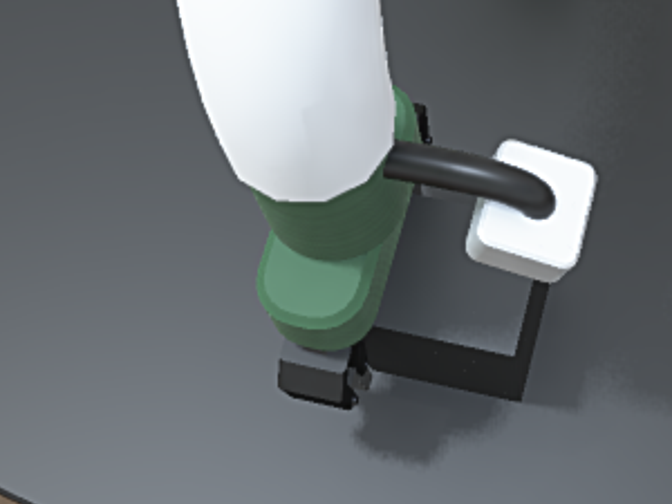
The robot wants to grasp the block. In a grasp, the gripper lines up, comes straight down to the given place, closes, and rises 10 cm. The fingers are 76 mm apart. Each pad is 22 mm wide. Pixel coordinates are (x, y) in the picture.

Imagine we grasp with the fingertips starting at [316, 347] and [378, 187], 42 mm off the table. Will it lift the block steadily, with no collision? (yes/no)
no
